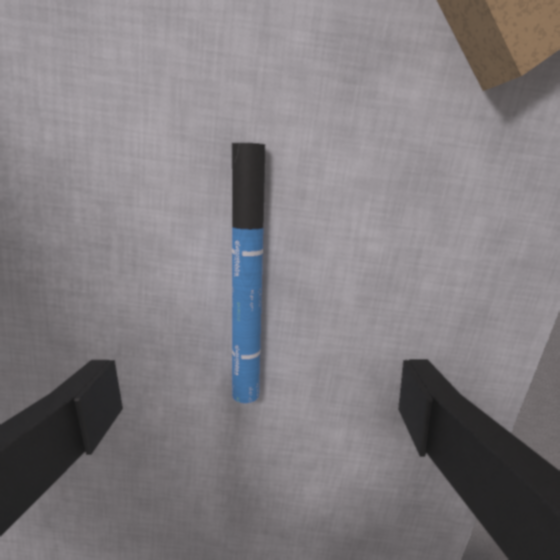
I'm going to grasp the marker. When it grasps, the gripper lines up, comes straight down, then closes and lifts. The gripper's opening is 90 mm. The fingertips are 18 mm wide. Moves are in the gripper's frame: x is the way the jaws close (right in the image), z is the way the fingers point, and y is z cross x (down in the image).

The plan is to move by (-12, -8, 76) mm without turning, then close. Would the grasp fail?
Yes
